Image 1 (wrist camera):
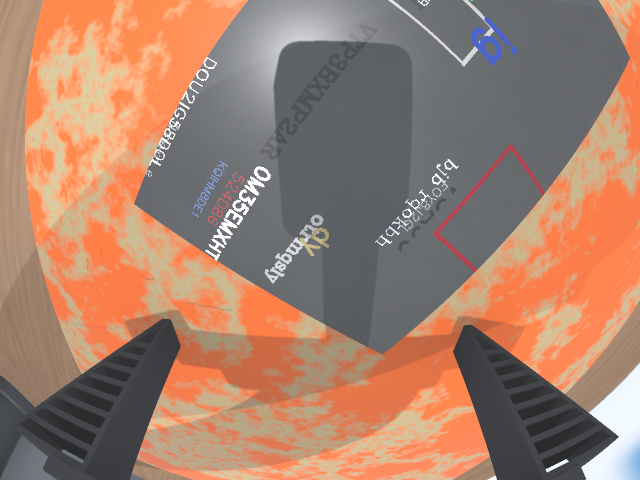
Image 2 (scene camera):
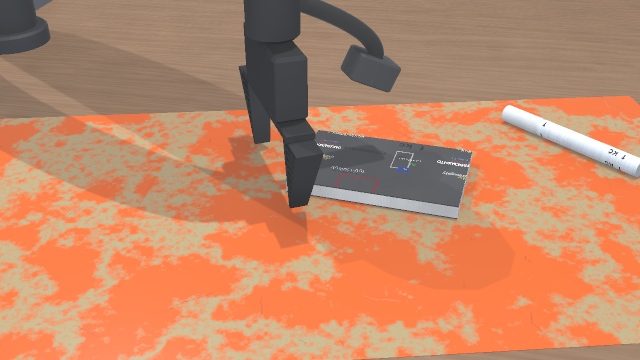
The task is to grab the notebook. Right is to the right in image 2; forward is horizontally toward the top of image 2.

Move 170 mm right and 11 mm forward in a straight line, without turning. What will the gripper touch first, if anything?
The notebook
